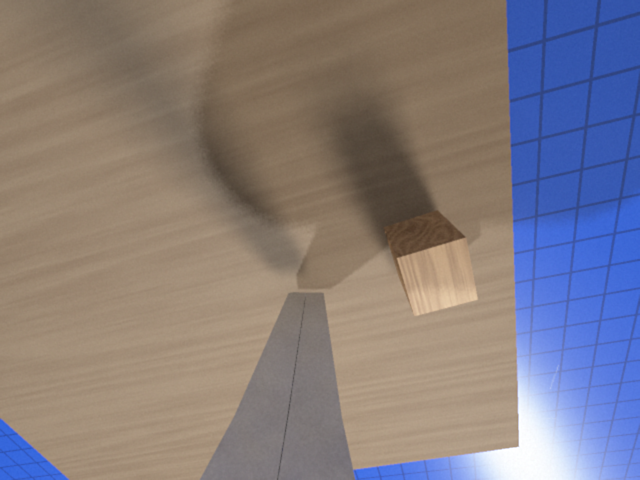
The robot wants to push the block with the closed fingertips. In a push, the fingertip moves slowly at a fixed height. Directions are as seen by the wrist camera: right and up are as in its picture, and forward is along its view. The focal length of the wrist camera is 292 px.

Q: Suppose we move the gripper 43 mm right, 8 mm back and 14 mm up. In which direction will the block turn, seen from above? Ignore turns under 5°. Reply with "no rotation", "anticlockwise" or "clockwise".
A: anticlockwise

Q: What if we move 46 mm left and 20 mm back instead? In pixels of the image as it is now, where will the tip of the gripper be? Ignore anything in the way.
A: (165, 310)

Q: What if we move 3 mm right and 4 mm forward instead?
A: (314, 296)
